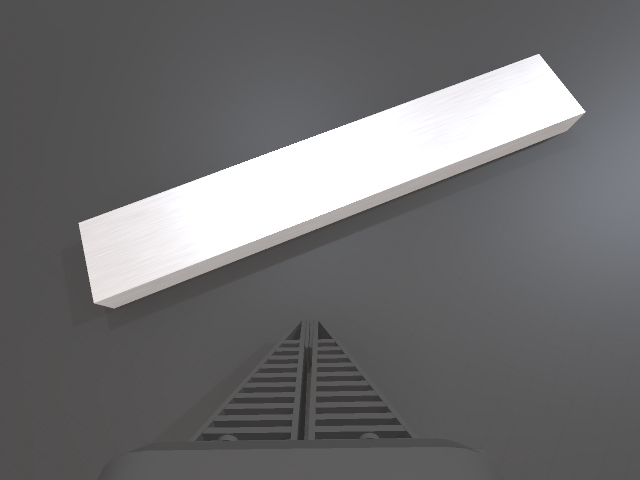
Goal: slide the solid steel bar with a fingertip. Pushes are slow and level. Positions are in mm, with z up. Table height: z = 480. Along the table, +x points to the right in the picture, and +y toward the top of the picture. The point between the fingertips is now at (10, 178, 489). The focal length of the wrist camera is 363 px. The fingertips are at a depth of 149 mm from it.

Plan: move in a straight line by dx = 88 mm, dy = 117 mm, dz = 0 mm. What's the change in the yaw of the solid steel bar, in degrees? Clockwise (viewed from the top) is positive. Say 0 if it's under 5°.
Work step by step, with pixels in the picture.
The push goes from (311, 332) to (485, 94).
In the picture, it goes mostly up.
The center of mass is at (338, 173).
The push's line passes right of the center of mass.
Pushing up, right of the center of mass, turns it counterclockwise.
Answer: -14
